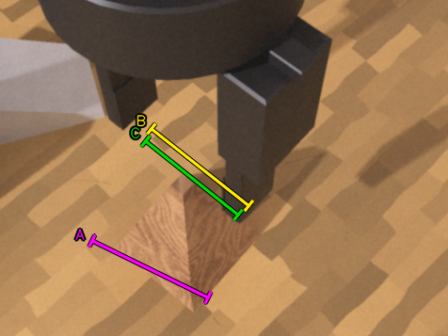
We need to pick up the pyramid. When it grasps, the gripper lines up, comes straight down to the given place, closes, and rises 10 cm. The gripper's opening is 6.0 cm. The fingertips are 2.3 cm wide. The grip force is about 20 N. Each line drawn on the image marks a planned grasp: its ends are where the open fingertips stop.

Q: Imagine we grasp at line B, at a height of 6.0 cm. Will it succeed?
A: Yes.
